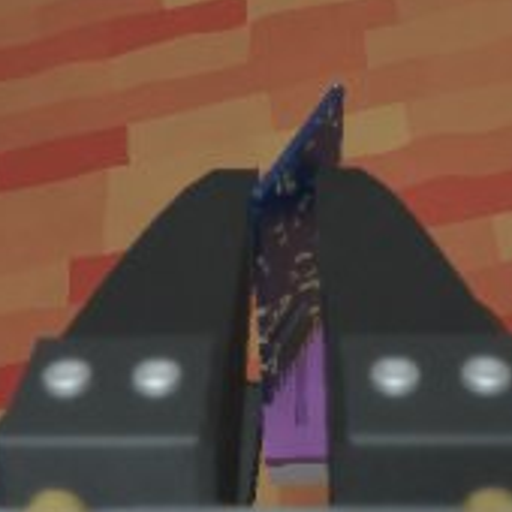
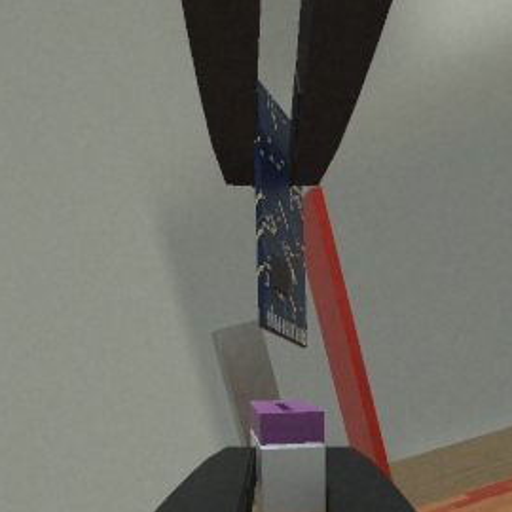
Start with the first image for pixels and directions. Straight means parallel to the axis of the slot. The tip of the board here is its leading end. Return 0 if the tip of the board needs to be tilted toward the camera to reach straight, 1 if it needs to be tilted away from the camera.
1

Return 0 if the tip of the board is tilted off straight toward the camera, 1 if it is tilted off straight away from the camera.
0

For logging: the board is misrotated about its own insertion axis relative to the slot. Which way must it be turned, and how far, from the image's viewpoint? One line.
counterclockwise 30 degrees

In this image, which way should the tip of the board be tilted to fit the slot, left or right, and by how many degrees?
Right, 2 degrees

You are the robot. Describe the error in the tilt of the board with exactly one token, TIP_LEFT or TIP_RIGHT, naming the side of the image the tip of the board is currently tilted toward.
TIP_LEFT

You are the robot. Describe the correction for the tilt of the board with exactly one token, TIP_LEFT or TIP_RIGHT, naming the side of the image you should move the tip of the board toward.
TIP_RIGHT

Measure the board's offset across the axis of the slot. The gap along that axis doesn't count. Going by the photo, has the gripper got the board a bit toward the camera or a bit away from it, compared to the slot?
A bit toward the camera, 4 mm.

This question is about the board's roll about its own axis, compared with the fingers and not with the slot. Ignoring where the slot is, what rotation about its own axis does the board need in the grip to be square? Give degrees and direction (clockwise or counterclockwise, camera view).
29° counterclockwise

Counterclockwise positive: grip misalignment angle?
-29°
